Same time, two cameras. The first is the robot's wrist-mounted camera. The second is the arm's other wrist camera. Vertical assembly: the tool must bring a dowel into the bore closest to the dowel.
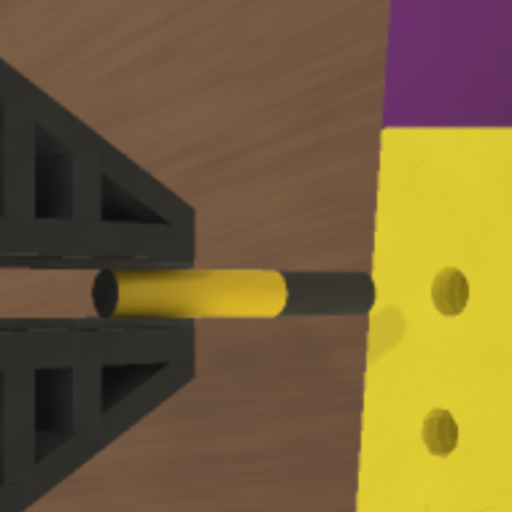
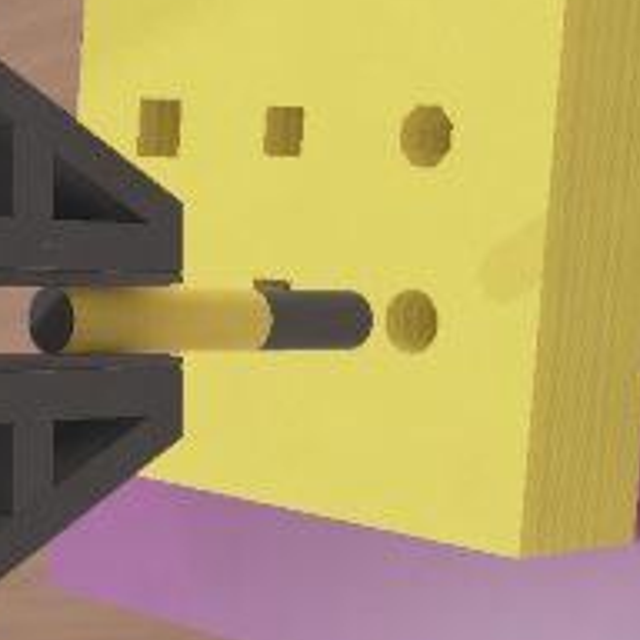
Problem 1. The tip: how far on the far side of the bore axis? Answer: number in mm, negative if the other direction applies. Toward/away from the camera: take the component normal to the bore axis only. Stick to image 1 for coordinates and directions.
2.0
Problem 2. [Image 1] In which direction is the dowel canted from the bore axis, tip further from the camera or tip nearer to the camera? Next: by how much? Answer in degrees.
0°
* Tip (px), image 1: x=360, y=293
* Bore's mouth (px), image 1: x=449, y=291
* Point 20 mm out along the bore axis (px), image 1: x=290, y=291
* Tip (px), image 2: x=349, y=320
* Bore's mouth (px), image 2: x=411, y=321
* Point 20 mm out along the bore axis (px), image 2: x=230, y=322
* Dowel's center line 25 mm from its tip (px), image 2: x=94, y=320
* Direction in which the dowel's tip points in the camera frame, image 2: [0.75, 0.00, 0.66]
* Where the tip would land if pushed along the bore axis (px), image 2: x=433, y=320
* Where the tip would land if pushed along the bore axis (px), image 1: x=434, y=293
